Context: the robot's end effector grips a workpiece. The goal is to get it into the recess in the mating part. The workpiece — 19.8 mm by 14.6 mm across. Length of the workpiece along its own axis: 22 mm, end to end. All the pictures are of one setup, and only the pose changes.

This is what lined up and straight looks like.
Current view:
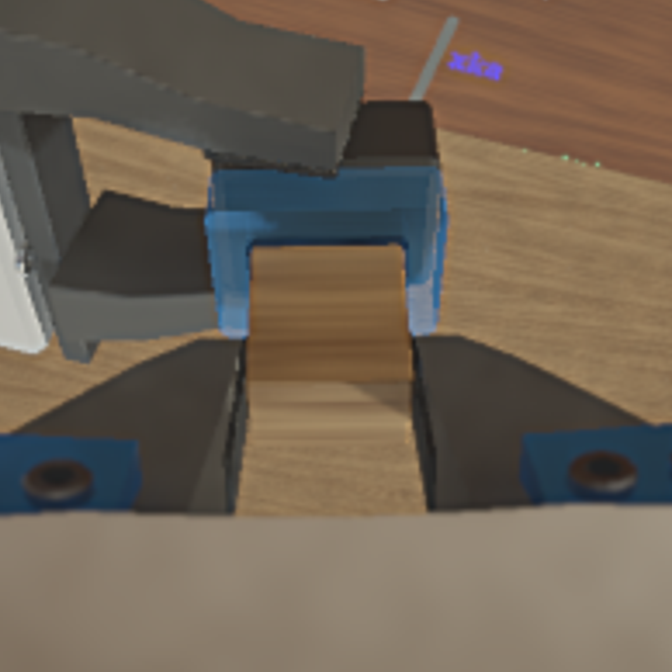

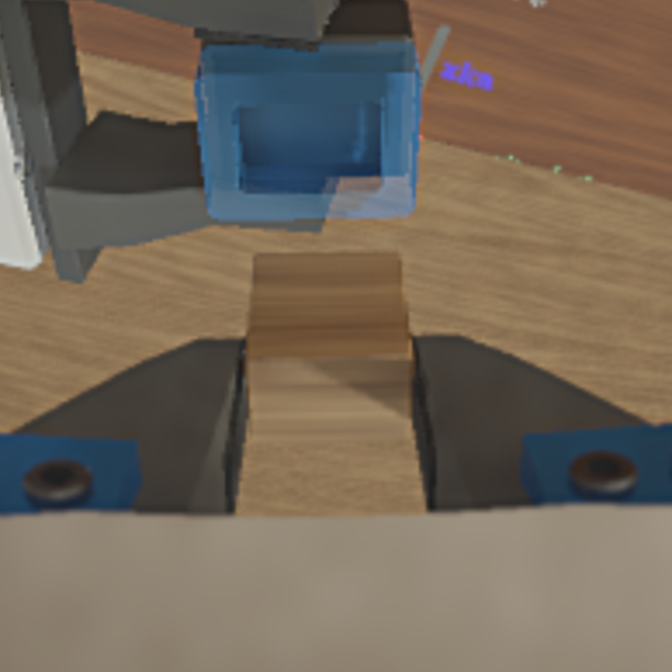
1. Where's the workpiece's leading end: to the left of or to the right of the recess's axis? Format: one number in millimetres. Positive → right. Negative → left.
2

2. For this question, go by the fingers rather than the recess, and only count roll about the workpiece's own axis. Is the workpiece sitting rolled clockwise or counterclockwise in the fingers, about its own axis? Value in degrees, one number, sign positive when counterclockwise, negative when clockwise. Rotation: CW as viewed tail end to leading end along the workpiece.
0

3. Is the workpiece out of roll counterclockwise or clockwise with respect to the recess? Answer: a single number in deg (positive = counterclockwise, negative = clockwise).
0
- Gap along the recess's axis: 17 mm
